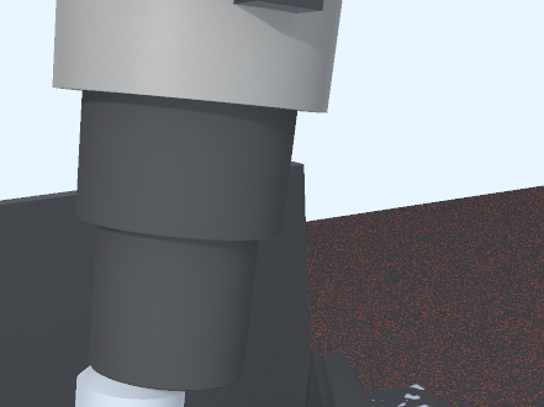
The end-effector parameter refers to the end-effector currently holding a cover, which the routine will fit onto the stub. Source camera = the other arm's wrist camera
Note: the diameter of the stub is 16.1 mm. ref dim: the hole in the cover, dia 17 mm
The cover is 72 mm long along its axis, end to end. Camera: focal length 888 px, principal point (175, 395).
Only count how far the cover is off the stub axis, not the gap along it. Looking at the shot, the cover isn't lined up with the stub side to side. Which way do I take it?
Left
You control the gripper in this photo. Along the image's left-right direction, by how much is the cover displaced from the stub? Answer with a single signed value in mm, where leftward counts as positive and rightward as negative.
-4.9 mm
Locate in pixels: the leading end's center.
(166, 367)
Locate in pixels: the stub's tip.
(132, 368)
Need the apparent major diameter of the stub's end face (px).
82
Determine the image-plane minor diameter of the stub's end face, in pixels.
23
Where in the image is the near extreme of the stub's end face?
(130, 380)
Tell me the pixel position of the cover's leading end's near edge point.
(165, 391)
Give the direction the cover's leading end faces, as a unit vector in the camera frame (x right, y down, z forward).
[-0.09, 0.95, 0.31]
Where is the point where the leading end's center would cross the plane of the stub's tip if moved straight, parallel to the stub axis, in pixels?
(165, 372)
